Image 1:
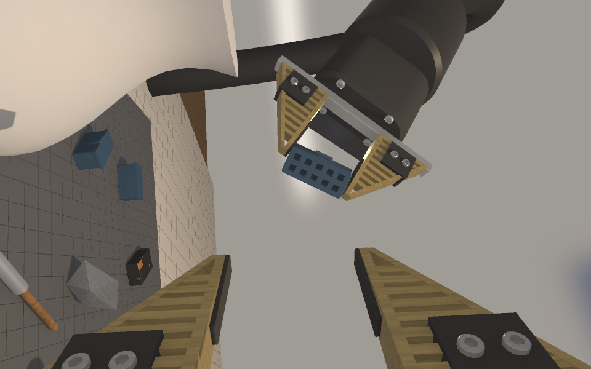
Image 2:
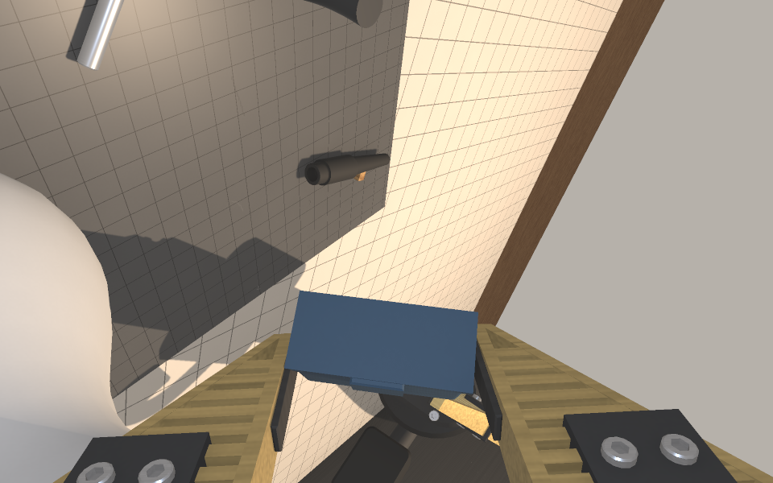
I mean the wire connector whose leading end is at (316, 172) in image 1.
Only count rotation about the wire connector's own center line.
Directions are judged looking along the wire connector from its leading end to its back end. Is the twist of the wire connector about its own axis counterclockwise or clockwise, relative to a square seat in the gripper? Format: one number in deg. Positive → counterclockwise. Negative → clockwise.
10
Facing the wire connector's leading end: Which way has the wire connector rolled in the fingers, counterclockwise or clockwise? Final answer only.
counterclockwise
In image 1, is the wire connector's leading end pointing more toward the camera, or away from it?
toward
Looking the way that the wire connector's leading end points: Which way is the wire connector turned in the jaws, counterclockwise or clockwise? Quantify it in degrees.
10 degrees clockwise
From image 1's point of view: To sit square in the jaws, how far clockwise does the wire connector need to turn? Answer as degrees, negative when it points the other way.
10
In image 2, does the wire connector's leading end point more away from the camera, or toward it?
away
